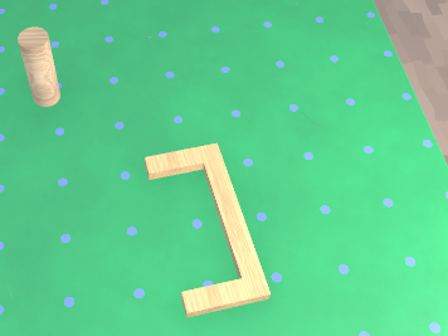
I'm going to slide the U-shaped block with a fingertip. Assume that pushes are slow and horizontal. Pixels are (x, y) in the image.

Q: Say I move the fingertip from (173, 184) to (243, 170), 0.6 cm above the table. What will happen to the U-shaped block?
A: It slides, and turns clockwise by about 20° (seen from above).
